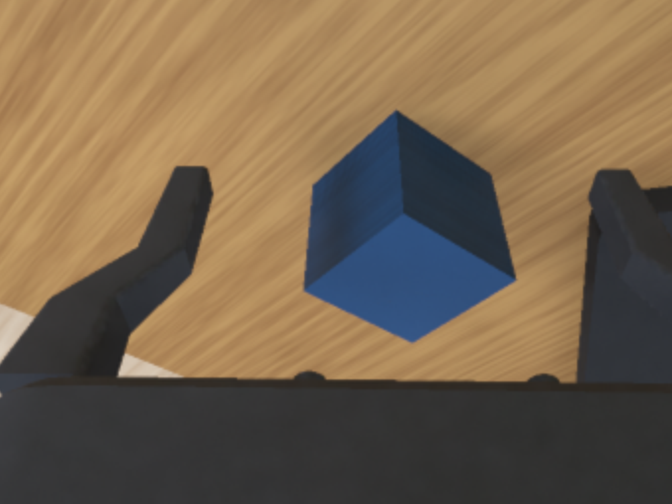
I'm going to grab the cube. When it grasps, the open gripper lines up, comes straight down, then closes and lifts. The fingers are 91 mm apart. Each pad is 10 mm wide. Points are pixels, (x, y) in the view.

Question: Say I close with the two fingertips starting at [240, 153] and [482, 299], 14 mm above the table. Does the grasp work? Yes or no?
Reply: Yes
